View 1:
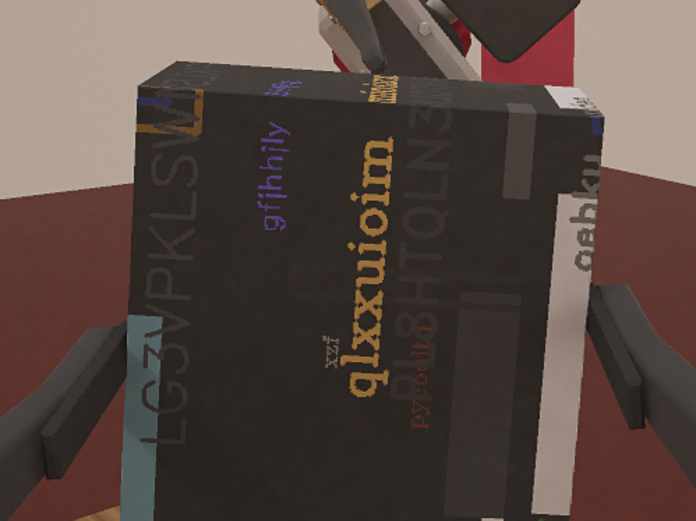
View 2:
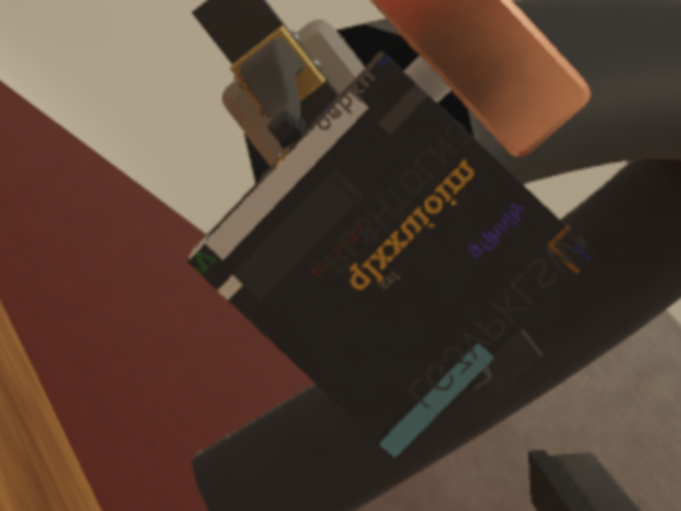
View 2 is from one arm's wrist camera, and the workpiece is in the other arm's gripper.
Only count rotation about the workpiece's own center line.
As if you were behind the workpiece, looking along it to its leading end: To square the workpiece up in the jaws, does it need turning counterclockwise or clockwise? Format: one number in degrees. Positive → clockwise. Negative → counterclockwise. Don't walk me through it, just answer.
-9

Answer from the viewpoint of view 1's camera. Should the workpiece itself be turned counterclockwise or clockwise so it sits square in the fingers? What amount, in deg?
counterclockwise, 9 degrees

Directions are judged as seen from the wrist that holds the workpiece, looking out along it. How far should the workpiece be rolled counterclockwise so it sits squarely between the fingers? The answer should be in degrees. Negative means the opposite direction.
9

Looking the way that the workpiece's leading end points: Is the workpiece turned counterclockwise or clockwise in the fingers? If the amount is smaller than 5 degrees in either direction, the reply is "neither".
clockwise

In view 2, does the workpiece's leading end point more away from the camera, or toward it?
toward
